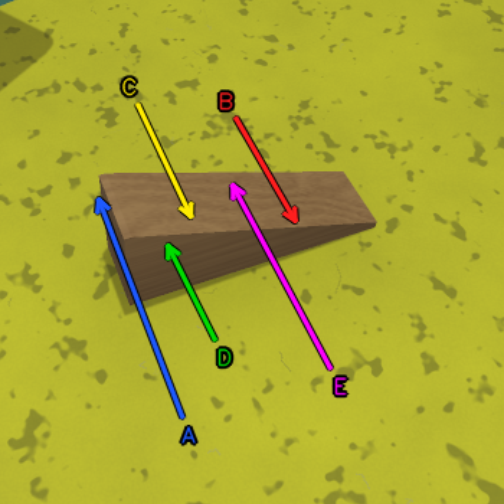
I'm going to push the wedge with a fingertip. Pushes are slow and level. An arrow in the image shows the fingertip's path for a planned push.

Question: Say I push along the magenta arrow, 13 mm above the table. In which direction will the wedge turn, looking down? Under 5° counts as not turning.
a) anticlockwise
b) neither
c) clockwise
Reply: a
